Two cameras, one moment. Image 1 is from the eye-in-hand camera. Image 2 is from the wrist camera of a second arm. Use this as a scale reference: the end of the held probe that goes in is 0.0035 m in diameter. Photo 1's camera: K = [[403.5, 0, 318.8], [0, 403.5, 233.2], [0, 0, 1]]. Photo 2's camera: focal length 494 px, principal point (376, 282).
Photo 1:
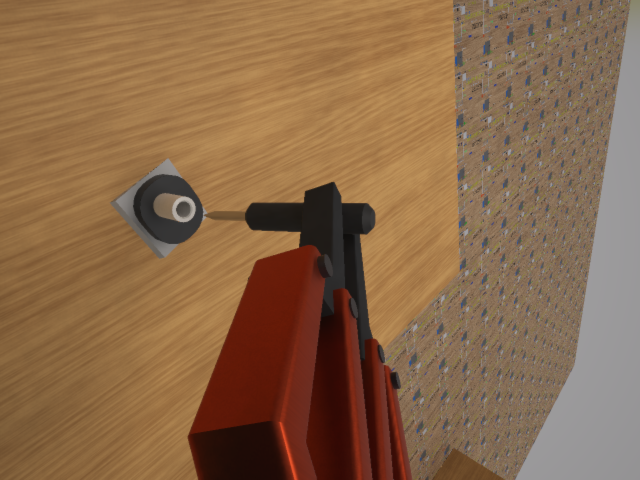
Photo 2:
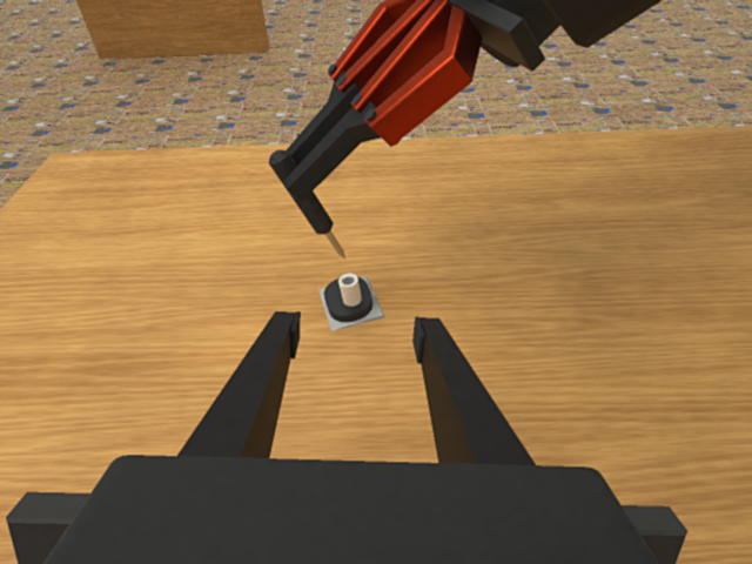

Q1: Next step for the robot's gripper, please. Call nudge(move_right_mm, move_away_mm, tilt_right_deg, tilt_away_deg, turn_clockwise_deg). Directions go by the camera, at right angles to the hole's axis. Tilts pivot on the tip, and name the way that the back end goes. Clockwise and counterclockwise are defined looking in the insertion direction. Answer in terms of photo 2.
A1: nudge(-0.9, 0.2, 18, -5, 0)
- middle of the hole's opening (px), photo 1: (184, 209)
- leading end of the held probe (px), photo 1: (204, 215)
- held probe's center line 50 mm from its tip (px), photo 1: (327, 218)
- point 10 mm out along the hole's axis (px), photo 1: (198, 212)
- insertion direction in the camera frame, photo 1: [-0.75, -0.16, 0.64]
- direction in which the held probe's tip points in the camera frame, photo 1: [-0.92, -0.04, 0.40]
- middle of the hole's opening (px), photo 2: (348, 280)
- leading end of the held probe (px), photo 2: (345, 258)
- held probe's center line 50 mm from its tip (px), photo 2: (294, 181)
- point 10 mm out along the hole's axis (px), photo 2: (345, 266)
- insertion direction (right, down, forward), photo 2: [0.11, 0.70, 0.70]
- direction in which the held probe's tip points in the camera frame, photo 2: [0.42, 0.66, 0.62]
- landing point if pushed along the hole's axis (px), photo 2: (349, 280)
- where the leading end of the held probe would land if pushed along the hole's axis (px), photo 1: (182, 210)
